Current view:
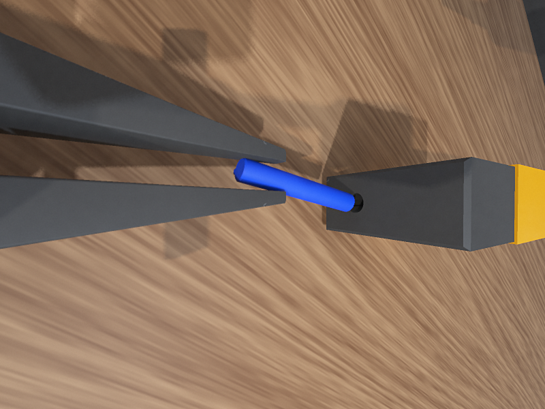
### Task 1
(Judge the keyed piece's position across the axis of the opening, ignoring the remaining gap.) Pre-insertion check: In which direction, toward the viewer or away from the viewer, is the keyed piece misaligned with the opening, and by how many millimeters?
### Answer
Toward the viewer, 2.0 mm

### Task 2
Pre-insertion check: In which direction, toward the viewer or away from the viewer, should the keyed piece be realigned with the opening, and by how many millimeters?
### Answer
Away from the viewer, 2.0 mm

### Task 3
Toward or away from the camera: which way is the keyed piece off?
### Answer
Toward the camera

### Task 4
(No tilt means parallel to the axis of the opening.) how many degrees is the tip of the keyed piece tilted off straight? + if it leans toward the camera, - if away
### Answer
-3°

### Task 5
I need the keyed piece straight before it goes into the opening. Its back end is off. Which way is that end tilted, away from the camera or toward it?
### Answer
Toward the camera.

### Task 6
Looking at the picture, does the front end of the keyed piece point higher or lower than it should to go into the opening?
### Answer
lower

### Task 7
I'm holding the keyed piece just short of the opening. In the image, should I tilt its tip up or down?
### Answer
Up

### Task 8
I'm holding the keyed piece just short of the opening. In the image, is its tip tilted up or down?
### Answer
Down
